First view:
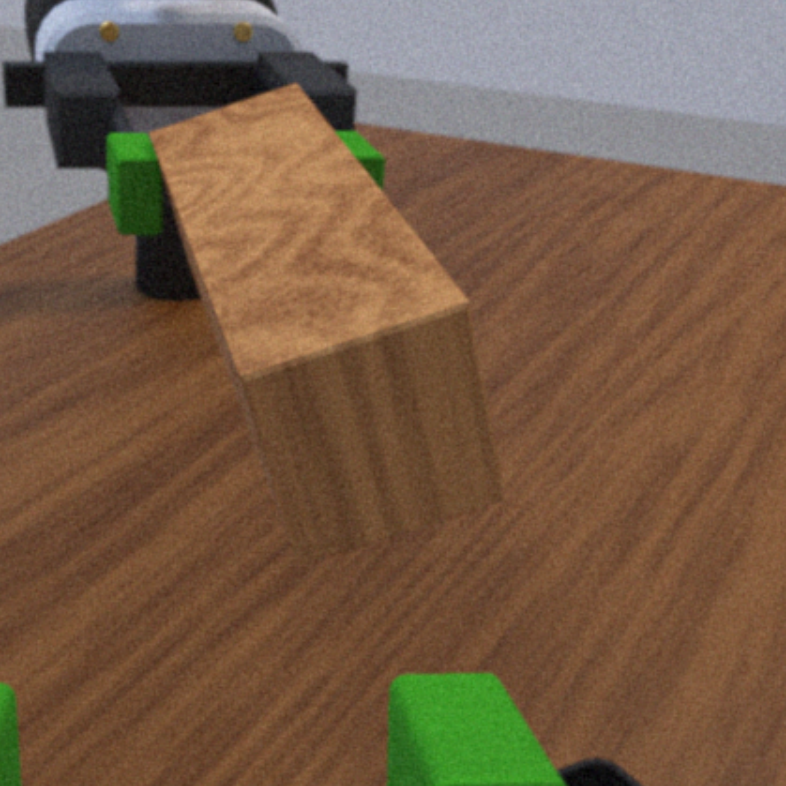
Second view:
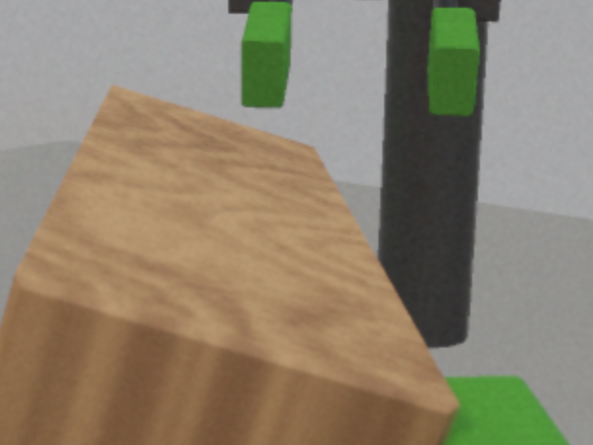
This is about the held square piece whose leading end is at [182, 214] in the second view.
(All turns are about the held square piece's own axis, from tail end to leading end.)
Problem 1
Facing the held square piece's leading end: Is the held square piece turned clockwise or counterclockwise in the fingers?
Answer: counterclockwise
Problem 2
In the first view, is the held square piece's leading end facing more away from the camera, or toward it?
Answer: toward
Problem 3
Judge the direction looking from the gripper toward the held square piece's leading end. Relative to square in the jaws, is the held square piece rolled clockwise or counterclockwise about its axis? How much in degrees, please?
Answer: 18° clockwise
